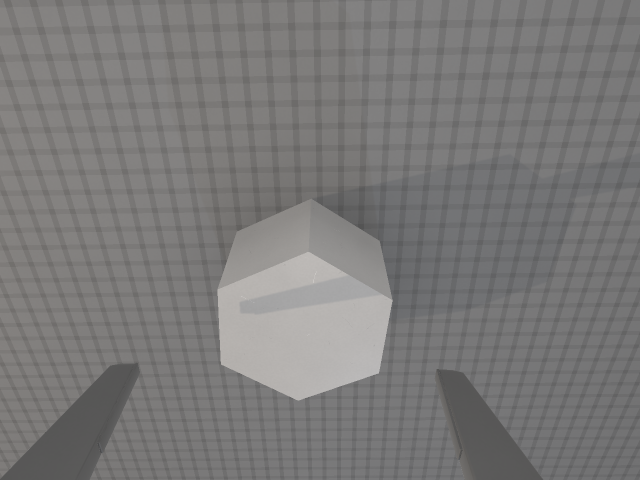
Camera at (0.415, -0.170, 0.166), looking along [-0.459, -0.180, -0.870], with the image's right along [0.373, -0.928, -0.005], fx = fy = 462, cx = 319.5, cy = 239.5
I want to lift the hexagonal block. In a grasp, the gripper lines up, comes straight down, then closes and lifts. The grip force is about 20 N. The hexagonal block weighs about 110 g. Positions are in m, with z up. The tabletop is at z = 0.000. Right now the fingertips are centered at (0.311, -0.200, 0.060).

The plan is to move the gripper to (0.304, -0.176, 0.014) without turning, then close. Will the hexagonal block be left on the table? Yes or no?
Yes

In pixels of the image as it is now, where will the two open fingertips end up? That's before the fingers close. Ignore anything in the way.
(113, 278) and (348, 283)

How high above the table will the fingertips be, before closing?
0.014 m
